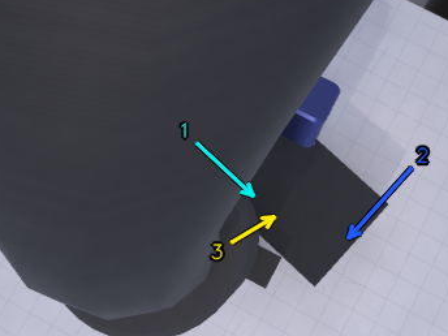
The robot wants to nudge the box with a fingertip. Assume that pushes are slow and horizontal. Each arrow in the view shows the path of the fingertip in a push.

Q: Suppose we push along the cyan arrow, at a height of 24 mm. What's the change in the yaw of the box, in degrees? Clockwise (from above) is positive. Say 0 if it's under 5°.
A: -20
